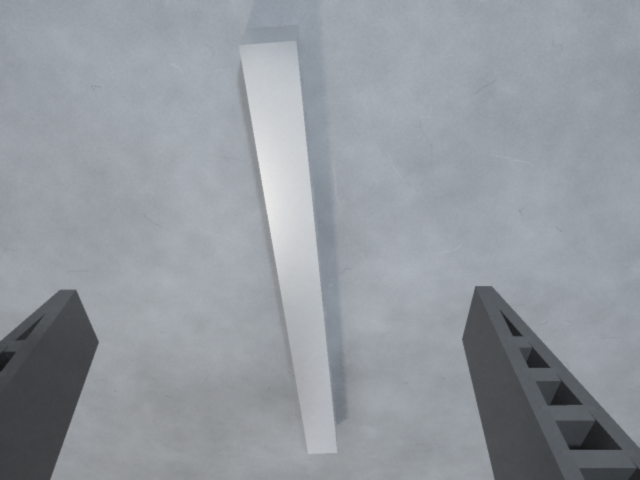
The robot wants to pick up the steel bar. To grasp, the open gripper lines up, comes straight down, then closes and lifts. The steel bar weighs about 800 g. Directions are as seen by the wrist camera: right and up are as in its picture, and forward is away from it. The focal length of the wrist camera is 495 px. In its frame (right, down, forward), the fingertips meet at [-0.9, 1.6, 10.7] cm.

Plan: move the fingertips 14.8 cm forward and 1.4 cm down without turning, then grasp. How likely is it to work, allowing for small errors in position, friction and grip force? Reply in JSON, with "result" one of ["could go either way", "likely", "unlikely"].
{"result": "likely"}

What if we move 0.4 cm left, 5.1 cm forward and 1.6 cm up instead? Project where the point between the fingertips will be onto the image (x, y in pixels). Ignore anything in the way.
[279, 242]

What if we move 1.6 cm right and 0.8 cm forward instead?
[348, 310]

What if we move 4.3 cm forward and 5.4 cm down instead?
[289, 472]

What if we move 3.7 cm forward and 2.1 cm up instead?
[288, 225]

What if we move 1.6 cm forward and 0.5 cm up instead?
[283, 285]

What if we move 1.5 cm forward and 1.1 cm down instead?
[283, 351]

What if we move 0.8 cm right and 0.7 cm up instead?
[312, 283]

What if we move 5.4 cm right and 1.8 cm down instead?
[527, 397]
